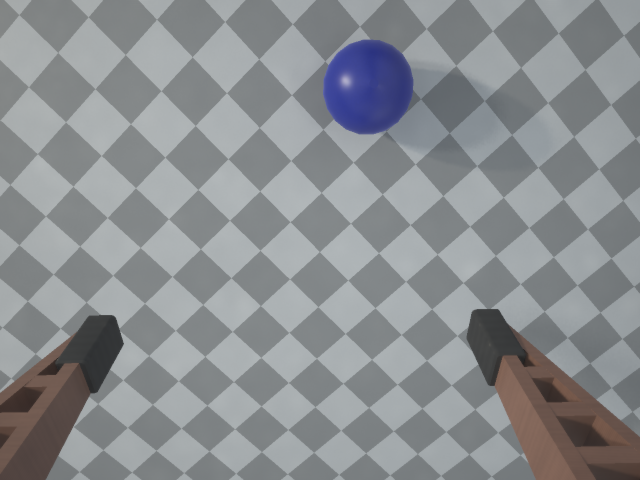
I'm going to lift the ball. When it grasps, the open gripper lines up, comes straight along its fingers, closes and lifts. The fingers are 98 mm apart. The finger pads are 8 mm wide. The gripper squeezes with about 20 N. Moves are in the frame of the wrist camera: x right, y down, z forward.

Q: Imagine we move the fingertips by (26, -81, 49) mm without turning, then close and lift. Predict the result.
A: It slips out of the fingers as they lift.

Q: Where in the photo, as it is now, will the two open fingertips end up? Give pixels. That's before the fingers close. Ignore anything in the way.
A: (244, 98) and (490, 96)
